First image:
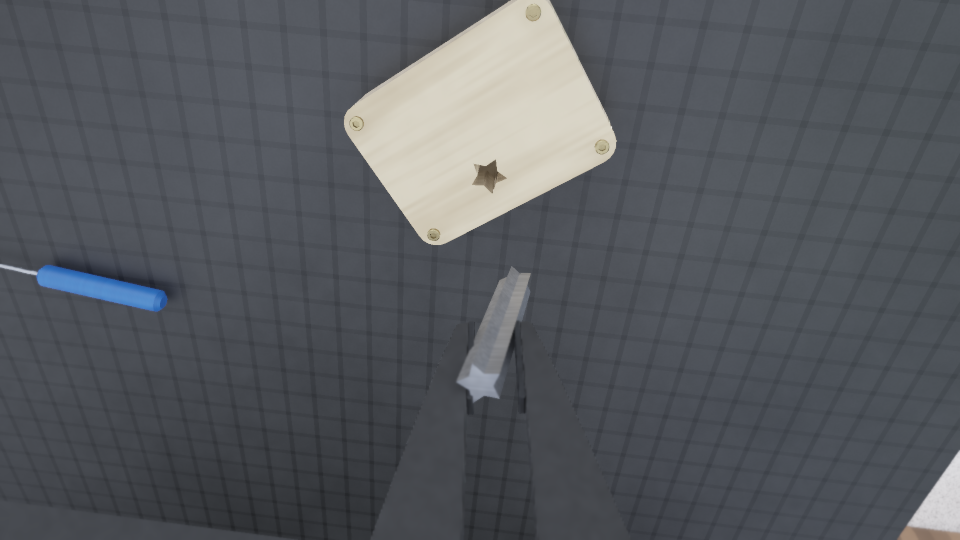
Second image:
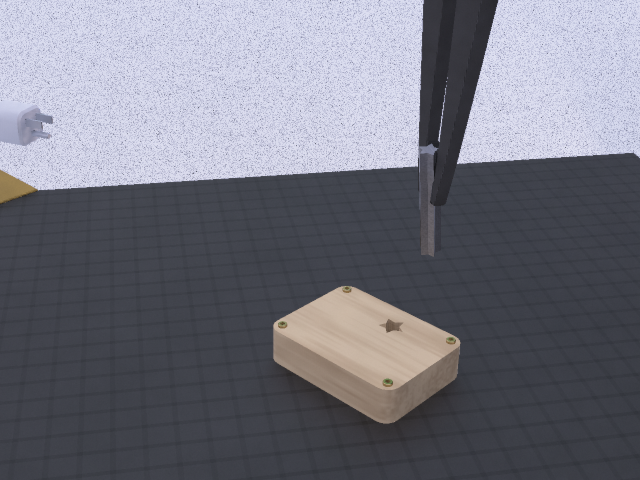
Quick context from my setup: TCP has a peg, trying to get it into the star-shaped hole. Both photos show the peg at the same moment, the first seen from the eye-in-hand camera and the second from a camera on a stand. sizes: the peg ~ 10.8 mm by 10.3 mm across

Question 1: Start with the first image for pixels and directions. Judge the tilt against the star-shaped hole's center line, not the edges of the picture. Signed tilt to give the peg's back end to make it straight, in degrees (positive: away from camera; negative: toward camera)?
+6°

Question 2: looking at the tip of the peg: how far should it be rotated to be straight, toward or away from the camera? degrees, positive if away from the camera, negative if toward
-6°

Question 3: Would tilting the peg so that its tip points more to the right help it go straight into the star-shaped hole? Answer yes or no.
no

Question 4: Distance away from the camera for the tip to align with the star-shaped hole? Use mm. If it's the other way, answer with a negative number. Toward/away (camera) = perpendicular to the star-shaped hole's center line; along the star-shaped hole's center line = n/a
-22
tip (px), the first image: (516, 281)
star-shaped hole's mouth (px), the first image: (488, 176)
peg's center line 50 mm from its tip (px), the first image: (488, 360)
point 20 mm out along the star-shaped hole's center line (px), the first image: (483, 197)
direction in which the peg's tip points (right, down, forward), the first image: [0.20, -0.38, 0.91]
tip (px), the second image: (429, 250)
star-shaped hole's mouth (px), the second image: (391, 326)
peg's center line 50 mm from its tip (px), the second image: (429, 168)
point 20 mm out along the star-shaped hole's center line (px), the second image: (393, 292)
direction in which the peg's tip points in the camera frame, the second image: [0.07, 0.80, 0.59]
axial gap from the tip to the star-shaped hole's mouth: 35 mm
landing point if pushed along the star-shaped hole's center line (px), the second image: (425, 308)
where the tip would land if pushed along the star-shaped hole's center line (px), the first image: (519, 234)

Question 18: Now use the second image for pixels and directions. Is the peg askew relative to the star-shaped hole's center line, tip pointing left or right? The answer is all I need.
right

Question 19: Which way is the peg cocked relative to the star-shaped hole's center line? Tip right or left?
right
